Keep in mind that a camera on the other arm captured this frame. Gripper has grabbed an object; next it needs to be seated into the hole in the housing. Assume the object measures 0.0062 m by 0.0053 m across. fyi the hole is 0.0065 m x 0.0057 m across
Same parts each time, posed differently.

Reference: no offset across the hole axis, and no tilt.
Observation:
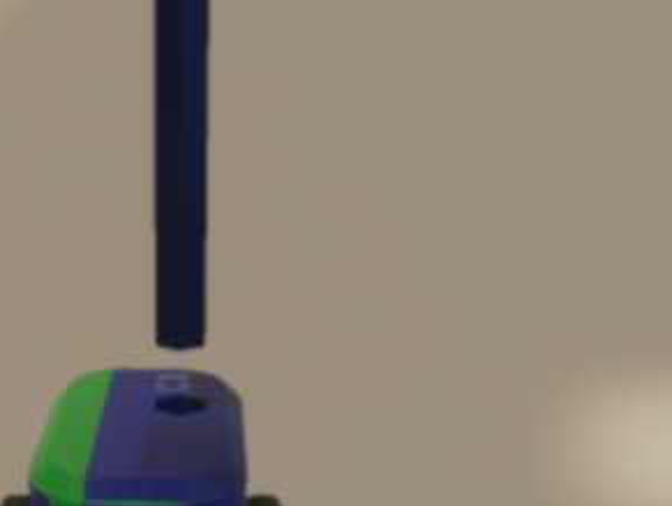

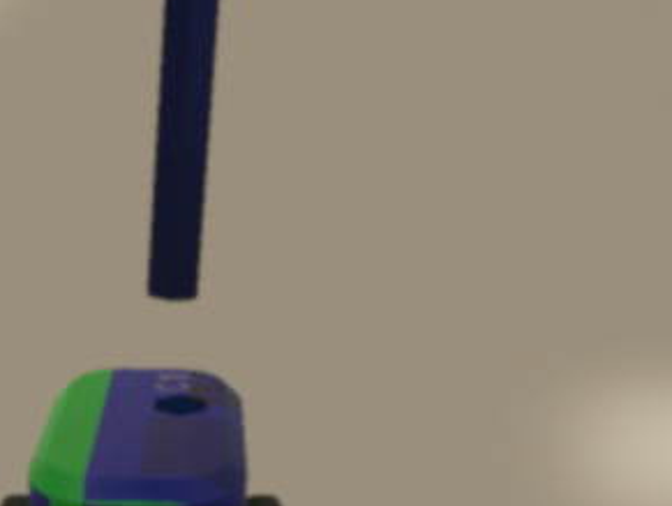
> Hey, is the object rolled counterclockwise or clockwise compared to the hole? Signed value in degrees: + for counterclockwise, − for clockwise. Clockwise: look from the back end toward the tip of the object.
0.0
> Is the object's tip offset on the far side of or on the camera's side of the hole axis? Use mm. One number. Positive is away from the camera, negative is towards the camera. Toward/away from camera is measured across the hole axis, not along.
0.8
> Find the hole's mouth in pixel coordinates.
(180, 405)
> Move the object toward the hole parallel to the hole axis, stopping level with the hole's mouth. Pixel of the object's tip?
(172, 402)
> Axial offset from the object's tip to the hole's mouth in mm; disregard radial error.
12.0 mm

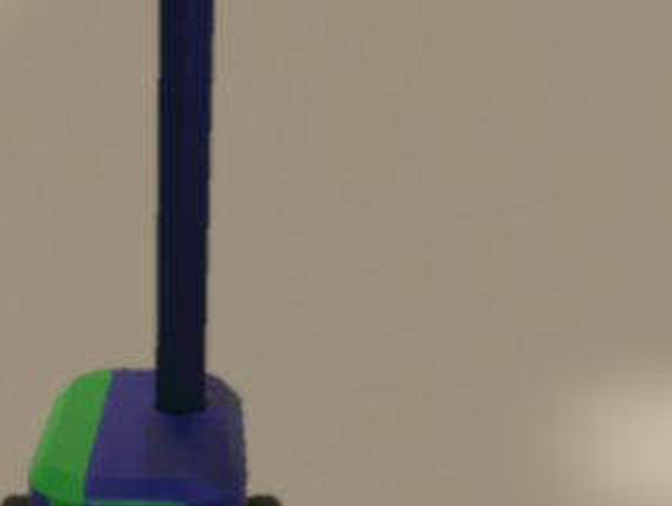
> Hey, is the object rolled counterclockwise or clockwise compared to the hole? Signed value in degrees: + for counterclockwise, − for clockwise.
0.0
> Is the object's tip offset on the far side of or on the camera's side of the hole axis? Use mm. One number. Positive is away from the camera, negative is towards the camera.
-0.1
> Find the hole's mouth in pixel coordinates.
(180, 405)
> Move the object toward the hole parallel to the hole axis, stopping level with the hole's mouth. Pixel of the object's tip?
(180, 405)
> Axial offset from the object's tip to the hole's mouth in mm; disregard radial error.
0.2 mm

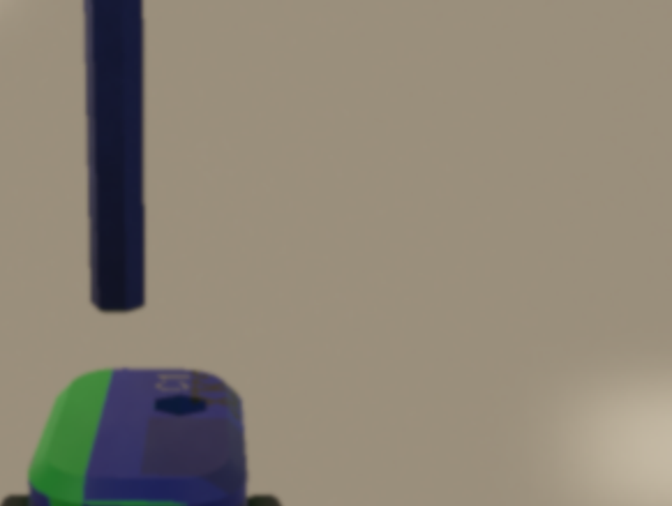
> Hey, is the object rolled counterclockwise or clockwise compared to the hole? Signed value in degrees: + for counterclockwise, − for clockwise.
21.8
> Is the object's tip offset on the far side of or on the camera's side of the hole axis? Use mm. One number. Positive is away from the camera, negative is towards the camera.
4.6
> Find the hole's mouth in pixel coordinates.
(180, 405)
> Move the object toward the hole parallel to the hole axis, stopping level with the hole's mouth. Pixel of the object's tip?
(119, 390)
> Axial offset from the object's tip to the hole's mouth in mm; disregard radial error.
9.7 mm

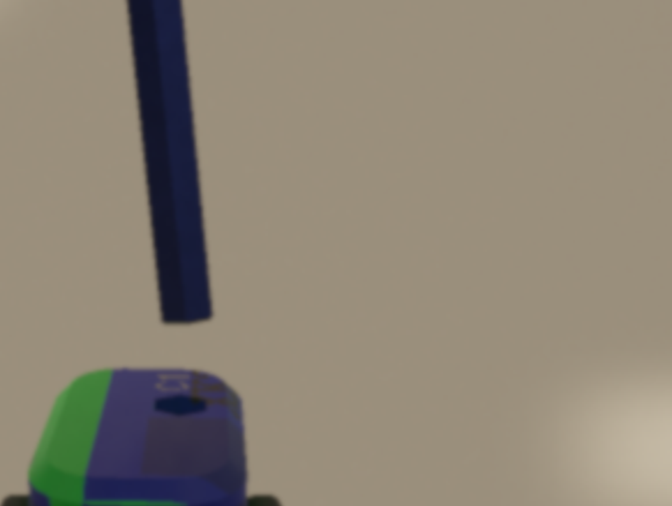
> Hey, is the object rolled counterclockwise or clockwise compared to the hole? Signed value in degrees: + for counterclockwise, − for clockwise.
0.2
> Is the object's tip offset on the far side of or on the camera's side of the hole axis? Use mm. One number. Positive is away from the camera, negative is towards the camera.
-1.3
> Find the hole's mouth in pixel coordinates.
(180, 405)
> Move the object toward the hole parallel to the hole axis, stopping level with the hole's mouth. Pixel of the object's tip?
(187, 409)
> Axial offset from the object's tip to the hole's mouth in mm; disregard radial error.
9.9 mm

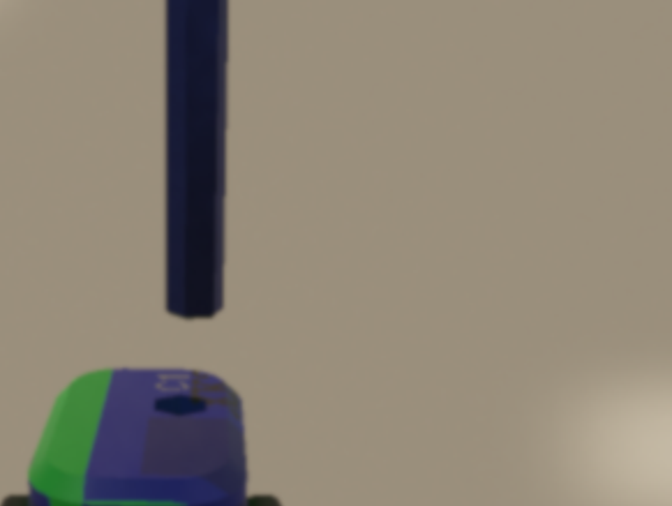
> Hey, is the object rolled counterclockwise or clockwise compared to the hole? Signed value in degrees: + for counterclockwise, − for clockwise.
-18.0
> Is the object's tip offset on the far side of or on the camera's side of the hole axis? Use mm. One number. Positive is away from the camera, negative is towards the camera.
-0.8
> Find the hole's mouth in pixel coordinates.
(180, 405)
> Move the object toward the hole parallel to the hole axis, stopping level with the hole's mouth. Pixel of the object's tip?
(193, 407)
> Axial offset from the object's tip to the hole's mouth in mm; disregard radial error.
10.6 mm

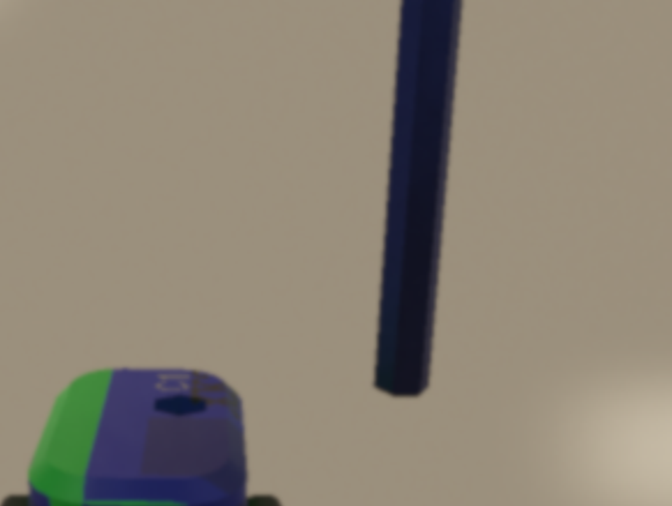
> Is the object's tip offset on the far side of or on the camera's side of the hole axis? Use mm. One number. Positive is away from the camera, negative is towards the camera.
7.4
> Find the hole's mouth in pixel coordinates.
(180, 405)
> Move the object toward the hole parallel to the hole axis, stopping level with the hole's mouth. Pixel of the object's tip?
(400, 391)
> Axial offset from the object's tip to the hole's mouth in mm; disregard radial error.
0.2 mm

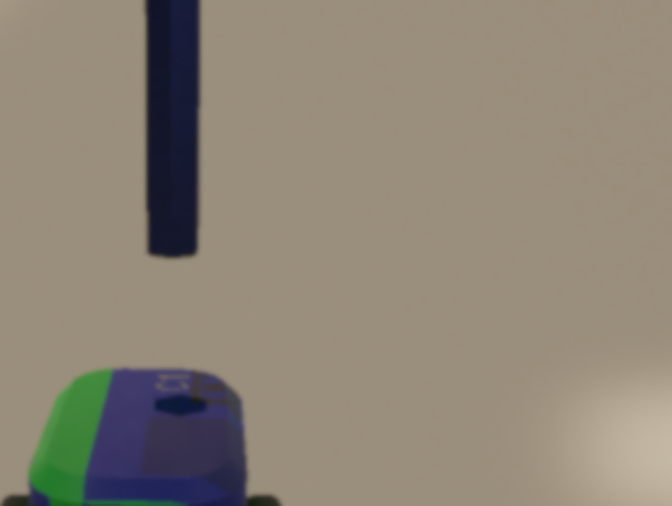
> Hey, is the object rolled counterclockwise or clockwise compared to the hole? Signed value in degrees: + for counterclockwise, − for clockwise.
-2.5
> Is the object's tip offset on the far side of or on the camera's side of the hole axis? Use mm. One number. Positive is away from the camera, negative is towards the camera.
3.2
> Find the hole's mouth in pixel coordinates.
(180, 405)
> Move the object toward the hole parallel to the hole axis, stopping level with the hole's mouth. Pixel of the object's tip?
(172, 394)
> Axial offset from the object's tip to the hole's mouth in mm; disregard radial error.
15.9 mm
